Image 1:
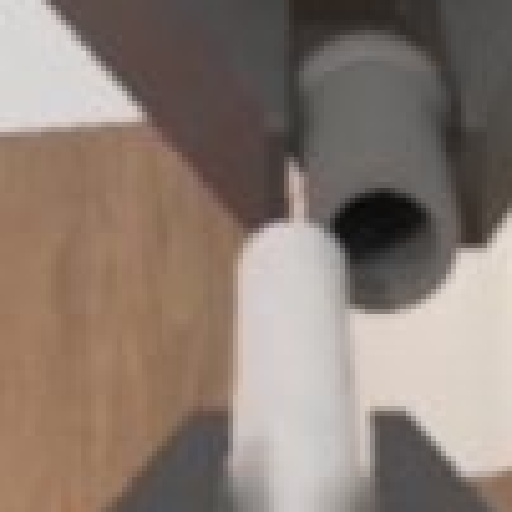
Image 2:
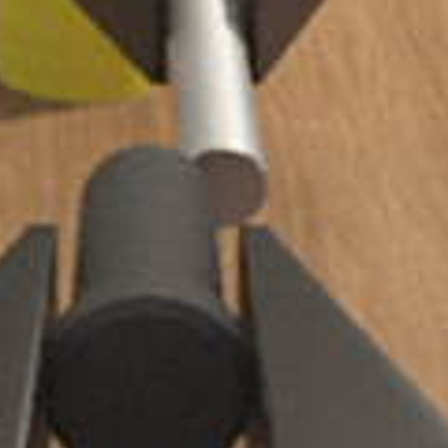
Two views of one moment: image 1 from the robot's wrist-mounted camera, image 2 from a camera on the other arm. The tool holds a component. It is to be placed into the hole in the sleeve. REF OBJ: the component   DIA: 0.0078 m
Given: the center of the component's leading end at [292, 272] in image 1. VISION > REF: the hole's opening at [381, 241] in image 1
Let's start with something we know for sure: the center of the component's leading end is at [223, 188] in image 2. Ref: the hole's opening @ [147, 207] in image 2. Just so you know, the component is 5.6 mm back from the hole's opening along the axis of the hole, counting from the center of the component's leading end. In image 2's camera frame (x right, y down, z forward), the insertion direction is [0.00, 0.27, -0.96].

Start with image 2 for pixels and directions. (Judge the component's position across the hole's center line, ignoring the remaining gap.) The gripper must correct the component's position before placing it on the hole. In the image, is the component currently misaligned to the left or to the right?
To the right
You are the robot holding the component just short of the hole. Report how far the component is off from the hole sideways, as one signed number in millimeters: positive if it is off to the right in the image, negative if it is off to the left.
+6.6 mm
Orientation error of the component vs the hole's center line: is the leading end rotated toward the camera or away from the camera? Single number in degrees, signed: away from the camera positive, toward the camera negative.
0
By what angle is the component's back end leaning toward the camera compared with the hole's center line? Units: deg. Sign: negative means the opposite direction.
0
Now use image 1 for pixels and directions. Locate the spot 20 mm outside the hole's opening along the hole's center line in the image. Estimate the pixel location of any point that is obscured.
[392, 339]
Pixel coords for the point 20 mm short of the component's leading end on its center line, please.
[294, 377]
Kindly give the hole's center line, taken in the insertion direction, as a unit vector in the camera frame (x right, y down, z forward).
[0.00, -0.29, 0.96]
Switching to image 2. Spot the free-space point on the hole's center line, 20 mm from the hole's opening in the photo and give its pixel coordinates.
[147, 127]
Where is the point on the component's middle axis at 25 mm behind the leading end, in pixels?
[212, 95]
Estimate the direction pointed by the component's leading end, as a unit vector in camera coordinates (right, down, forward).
[0.00, 0.27, -0.96]
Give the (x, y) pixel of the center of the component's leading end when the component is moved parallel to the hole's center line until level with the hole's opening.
[225, 212]
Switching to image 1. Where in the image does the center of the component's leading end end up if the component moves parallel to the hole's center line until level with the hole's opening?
[292, 247]
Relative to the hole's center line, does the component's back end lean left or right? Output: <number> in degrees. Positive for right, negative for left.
0
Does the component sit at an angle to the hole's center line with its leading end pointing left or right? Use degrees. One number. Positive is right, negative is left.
0
